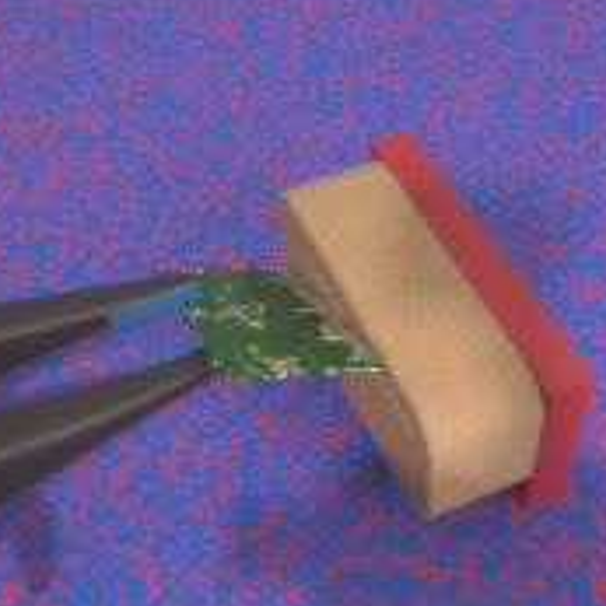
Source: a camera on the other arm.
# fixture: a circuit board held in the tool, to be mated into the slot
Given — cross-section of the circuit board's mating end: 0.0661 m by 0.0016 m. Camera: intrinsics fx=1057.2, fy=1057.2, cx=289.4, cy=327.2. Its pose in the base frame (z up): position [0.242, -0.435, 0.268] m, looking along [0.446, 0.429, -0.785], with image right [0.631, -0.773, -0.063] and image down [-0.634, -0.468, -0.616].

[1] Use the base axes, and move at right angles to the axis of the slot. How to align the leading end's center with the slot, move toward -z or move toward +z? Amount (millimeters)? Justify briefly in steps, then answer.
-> Move toward the bottom of the picture ≈ 8.5 mm, along [-0.38, -0.71, -0.59]
Move away from the viewer ≈ -5.2 mm, along [0.28, 0.52, -0.81]
z: 8.5 × -0.59 + -5.2 × -0.81 = -0.8 mm
Answer: 0.8 mm -z

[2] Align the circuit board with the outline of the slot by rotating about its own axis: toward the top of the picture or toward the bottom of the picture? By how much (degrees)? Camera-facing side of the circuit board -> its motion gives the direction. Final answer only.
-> 23 deg down

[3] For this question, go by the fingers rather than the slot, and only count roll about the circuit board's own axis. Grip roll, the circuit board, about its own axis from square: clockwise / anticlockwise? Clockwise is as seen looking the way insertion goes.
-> anticlockwise

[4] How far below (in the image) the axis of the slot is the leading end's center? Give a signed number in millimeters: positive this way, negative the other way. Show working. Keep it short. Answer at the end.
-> Leading end at (329, 312), slot at (354, 337)
Gap along the axis ≈ 2.8 mm
Pushed straight in, it lands at (338, 309)
Its miss has a component of 31.8 px toward the top of the picture
Scale that way ≈ 3.72 px/mm
Offset = 31.8 / 3.72 = 8.5 mm
Answer: -8.5

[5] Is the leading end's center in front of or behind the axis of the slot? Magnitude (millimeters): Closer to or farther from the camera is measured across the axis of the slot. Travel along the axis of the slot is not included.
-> Hard to tell from this view: probably between 8.0 mm in front and 9.0 mm behind. A closer look or another angle would help.

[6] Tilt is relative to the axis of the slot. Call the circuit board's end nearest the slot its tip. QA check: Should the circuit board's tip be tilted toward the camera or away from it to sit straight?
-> The tip should be tilted 12° toward the camera.

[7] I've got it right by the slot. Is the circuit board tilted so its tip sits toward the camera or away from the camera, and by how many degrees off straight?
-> Tip away from the camera, 12°

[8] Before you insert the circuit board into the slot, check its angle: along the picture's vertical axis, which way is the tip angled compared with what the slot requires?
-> Down

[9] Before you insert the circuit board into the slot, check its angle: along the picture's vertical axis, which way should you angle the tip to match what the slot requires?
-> Up

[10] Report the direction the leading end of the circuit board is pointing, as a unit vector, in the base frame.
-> [0.78, -0.53, -0.32]

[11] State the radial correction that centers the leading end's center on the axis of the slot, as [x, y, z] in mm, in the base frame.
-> [-4.7, -8.8, -0.8]
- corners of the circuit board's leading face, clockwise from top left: (287, 267), (379, 361), (378, 367), (287, 272)
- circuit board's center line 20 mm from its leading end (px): (259, 316)
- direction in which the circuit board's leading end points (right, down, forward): [0.93, -0.05, 0.37]
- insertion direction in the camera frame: [0.92, -0.34, 0.19]
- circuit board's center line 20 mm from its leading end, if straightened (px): (260, 337)
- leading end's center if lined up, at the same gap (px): (344, 340)
